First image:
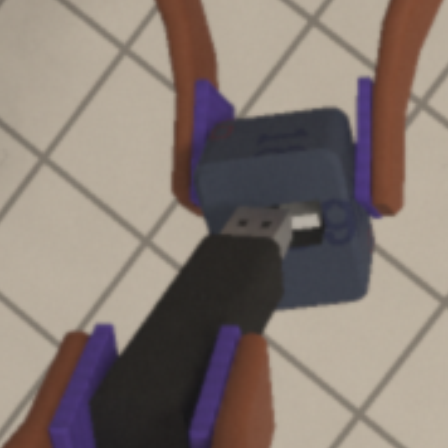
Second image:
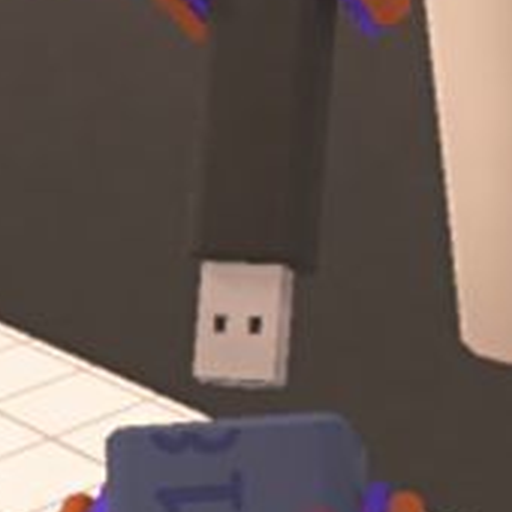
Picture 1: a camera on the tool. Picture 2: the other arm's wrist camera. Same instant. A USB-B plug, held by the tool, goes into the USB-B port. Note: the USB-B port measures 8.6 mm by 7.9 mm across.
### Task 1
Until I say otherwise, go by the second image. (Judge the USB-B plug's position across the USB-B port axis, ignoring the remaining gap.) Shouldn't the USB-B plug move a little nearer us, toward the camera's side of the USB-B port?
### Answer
No
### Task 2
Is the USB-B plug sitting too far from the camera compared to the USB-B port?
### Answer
No
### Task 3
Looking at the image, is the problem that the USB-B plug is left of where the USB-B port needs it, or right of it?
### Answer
It's right of it.
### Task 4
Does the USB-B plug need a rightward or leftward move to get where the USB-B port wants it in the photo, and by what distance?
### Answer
Leftward, 3.2 mm
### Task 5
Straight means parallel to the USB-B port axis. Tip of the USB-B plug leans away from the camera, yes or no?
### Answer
Yes
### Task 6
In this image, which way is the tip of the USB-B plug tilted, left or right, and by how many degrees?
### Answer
Left, 6 degrees
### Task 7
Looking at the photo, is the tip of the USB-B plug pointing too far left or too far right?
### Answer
It's pointing too far left.
